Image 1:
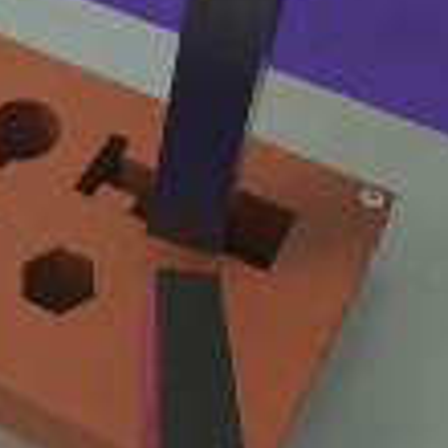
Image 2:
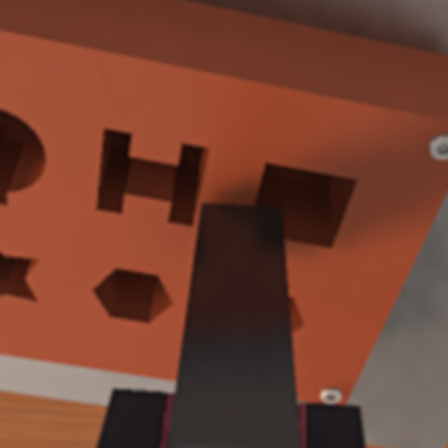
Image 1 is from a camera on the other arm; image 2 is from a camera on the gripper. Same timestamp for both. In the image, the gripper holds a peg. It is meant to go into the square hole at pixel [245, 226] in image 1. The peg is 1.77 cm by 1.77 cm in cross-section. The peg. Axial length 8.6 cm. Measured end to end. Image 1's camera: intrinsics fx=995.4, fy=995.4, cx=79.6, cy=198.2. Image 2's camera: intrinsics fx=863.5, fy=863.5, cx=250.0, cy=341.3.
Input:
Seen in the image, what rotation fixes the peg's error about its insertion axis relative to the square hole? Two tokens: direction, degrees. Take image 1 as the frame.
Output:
clockwise 8
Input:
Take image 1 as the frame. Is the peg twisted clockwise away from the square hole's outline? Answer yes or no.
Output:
No
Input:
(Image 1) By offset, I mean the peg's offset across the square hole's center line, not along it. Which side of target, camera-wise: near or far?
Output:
Near.
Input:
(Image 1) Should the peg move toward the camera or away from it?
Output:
away
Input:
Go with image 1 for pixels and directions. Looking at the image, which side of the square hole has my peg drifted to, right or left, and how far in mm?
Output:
Left, 14 mm
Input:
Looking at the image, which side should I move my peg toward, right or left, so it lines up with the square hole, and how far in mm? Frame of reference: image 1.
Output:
Right, 14 mm
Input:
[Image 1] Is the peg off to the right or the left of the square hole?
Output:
It's off to the left.
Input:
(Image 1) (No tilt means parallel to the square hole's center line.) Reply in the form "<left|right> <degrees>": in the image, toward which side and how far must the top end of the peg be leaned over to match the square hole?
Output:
left 3
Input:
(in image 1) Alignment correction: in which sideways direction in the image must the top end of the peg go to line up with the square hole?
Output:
Left
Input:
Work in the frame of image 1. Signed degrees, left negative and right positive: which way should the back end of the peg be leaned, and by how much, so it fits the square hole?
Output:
-3°
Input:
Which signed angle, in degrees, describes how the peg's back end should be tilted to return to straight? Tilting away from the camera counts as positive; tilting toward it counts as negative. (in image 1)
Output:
-17°
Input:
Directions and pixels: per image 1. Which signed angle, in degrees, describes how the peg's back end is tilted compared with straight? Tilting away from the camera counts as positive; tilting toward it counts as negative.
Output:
+17°
